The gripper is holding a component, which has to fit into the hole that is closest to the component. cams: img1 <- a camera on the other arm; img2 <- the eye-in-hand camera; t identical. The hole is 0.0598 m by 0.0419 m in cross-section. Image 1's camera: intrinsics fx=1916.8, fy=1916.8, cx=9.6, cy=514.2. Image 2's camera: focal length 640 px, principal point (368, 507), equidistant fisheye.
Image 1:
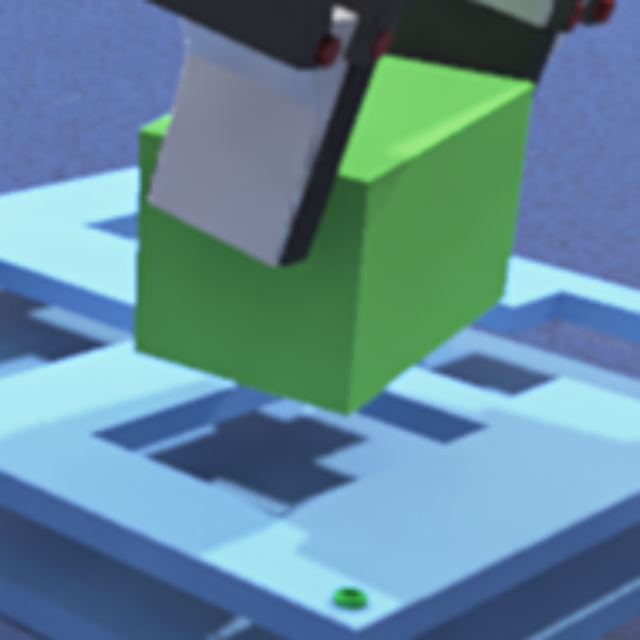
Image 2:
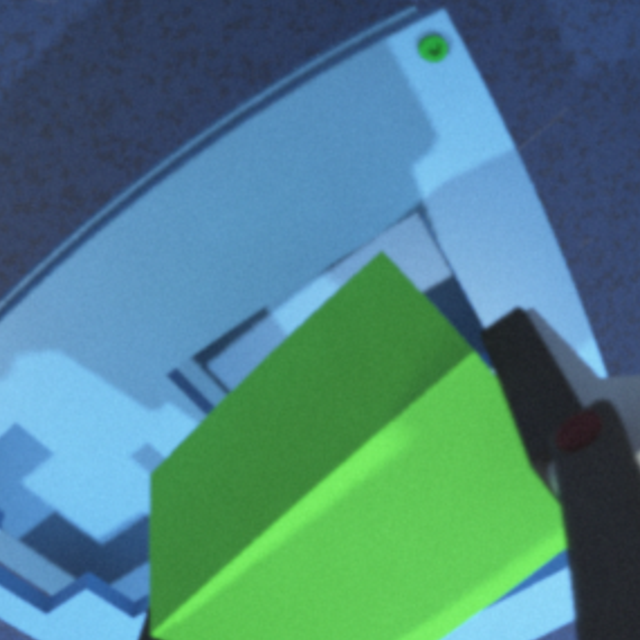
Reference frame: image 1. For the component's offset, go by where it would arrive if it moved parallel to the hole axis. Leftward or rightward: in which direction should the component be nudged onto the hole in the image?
Leftward
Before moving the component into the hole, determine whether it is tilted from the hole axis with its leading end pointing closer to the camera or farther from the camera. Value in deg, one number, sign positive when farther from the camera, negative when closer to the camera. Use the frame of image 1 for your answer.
6
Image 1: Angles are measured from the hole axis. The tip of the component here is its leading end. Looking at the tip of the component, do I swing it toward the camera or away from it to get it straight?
Toward
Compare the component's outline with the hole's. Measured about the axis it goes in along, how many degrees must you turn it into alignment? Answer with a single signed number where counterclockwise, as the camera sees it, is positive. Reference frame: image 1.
-9 degrees
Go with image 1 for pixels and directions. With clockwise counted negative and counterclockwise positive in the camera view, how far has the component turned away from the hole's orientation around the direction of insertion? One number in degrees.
+9°
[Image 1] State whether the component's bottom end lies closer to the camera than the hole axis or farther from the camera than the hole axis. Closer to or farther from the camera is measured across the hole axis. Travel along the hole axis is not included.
Farther
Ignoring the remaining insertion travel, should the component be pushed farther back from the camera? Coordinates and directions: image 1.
No.
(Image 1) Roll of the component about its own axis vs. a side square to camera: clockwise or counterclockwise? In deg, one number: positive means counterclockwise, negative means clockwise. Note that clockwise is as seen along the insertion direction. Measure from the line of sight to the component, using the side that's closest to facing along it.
-27
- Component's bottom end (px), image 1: (324, 324)
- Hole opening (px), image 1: (292, 430)
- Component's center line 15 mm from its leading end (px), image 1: (331, 242)
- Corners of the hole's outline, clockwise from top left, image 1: (87, 434), (304, 361), (490, 426), (278, 513)
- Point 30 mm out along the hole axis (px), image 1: (310, 264)
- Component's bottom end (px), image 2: (332, 429)
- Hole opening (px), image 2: (341, 365)
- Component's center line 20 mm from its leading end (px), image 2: (358, 495)
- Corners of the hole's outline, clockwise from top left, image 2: (165, 374), (420, 211), (503, 363), (282, 489)
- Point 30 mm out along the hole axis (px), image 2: (368, 457)
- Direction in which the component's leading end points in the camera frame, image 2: [-0.25, -0.63, 0.73]
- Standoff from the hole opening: 18.5 mm
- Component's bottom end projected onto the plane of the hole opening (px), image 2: (319, 376)
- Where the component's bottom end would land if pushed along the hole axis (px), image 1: (313, 424)
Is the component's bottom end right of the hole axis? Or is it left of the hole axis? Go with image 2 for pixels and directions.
Left
